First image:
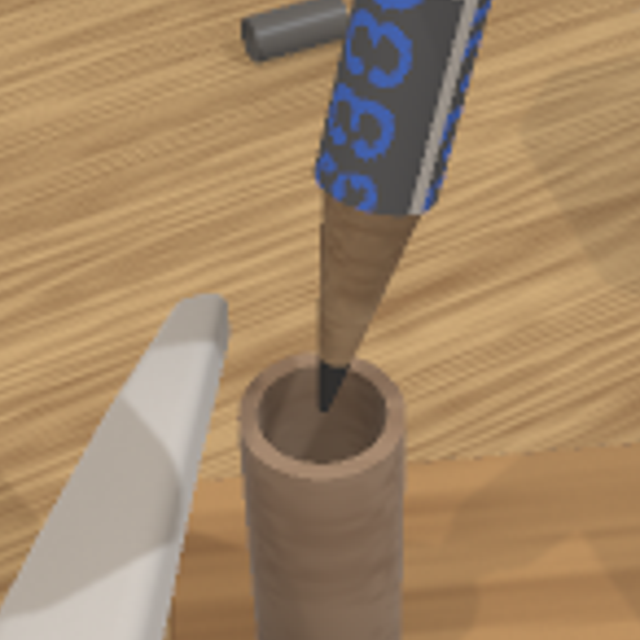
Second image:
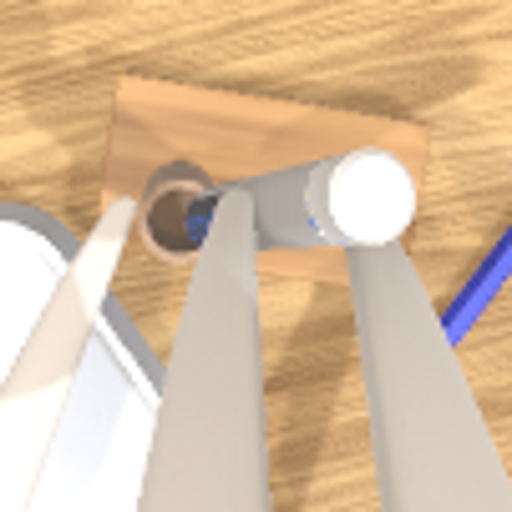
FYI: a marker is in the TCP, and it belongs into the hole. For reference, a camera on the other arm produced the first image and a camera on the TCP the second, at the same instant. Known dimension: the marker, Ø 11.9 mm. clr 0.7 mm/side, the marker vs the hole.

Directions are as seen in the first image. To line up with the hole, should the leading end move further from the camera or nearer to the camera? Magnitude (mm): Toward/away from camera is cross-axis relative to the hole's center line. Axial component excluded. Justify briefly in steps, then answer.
Leading end at (322, 408), hole at (322, 413)
Gap along the axis ≈ 1.2 mm
Pushed straight in, it lands at (323, 416)
Its miss has a component of 3.5 px nearer to the camera
Scale that way ≈ 7.48 px/mm
Offset = 3.5 / 7.48 = 0.5 mm
Final answer: further, 0.5 mm
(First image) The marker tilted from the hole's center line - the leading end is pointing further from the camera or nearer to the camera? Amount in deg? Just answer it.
nearer, 14 degrees
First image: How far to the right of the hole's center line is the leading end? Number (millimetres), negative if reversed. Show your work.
Leading end at (322, 408), hole at (322, 413)
Gap along the axis ≈ 1.2 mm
Pushed straight in, it lands at (323, 416)
Its miss has a component of 1.0 px to the right
Scale that way ≈ 9.89 px/mm
Offset = 1.0 / 9.89 = 0.1 mm
Final answer: 0.1
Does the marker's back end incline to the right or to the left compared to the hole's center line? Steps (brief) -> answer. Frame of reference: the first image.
Leading end at (322, 408)
30 mm back along its center line: (386, 144)
If it were straight, that would be at (318, 183)
The difference has a component of 69.0 px to the right
At about 11.12 px/mm, that's 69.0 / 11.12 = 6.2 mm
Its back end leans asin(6.2 / 30) = 12° that way, so its leading end points to the left
Final answer: right
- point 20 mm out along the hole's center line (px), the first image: (319, 270)
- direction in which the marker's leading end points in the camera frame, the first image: [-0.27, 0.82, 0.51]
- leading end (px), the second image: (180, 224)
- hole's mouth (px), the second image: (180, 221)
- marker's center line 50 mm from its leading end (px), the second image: (262, 212)
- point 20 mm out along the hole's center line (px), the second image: (181, 237)
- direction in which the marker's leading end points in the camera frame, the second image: [-0.28, 0.03, 0.96]
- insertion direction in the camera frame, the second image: [-0.03, -0.15, 0.99]
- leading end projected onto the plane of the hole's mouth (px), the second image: (180, 224)
